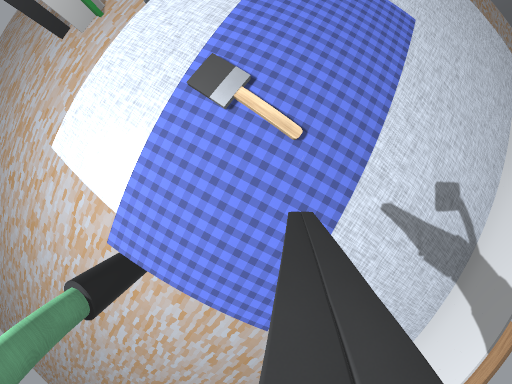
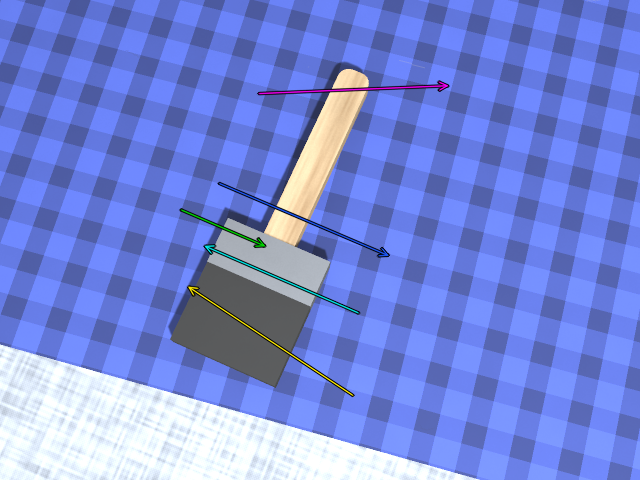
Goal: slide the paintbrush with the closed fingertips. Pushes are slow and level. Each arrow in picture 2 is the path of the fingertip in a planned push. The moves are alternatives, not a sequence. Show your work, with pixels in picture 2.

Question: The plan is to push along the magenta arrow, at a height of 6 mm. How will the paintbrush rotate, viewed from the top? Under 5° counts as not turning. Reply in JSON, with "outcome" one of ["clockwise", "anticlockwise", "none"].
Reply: Center of mass: (276, 250)
Path: (258, 93) to (447, 85)
Looking along the push, its line passes 91 mm left of the center of mass.
Pushing on the left turns it clockwise.
Answer: {"outcome": "clockwise"}

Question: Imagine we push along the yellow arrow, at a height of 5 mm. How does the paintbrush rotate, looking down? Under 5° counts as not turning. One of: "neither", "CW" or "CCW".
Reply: Center of mass: (276, 250)
Path: (352, 395) to (189, 287)
Looking along the push, its line passes 42 mm left of the center of mass.
Pushing on the left turns it clockwise.
Answer: CW
